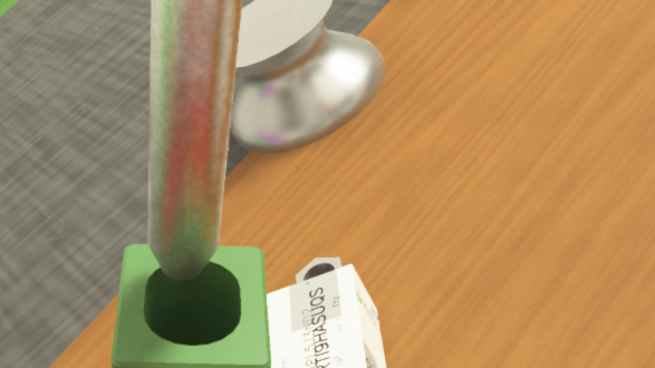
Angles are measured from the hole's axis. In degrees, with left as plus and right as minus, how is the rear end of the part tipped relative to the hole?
-2°
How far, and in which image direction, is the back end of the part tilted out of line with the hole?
2° to the right
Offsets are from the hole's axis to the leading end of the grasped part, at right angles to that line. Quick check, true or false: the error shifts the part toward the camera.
False
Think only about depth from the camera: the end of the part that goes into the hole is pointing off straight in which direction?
Away from the camera
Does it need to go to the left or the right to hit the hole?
right
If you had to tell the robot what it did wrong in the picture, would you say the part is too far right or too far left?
I'd say it's too far left.
